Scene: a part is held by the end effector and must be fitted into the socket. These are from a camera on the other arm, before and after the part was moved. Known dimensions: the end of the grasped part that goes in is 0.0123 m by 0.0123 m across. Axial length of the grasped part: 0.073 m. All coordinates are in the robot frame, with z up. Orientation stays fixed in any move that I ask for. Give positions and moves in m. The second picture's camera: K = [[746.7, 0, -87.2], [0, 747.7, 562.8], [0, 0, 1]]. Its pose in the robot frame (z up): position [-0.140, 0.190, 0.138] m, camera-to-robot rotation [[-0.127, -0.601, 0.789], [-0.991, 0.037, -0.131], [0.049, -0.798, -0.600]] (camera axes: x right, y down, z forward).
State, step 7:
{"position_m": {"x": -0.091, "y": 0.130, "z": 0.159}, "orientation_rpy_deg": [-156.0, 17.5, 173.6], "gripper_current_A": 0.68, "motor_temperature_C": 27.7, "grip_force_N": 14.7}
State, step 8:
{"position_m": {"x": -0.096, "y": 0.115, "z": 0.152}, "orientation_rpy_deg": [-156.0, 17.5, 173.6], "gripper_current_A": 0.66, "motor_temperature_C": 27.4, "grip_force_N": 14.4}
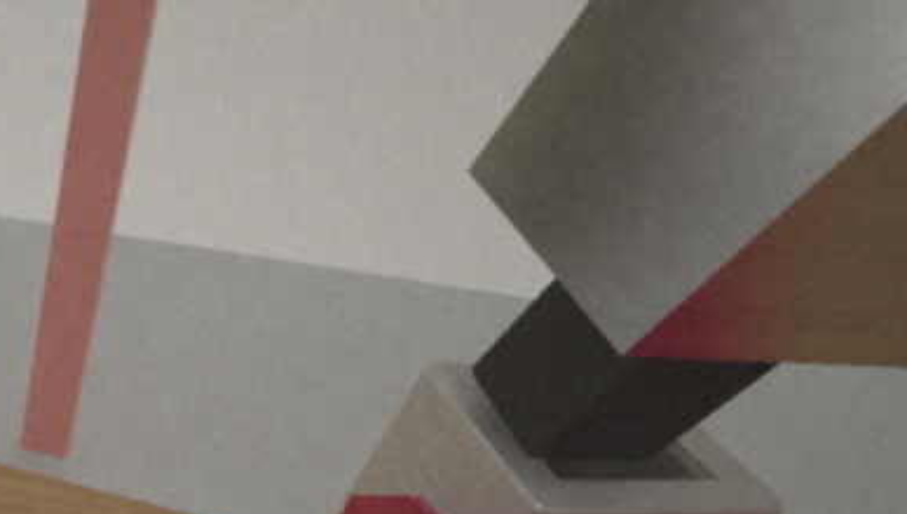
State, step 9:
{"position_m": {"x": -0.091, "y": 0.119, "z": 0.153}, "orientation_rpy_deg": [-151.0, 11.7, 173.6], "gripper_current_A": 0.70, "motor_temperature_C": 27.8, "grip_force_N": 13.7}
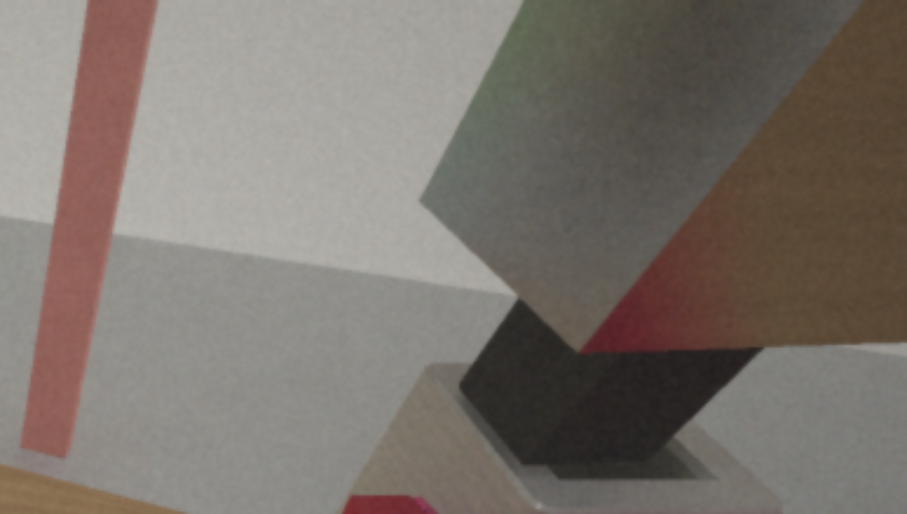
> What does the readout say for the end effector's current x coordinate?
-0.091

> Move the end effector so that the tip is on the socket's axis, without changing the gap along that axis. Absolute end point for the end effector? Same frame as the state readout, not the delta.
{"x": -0.092, "y": 0.114, "z": 0.153}

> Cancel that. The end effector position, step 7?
{"x": -0.091, "y": 0.130, "z": 0.159}
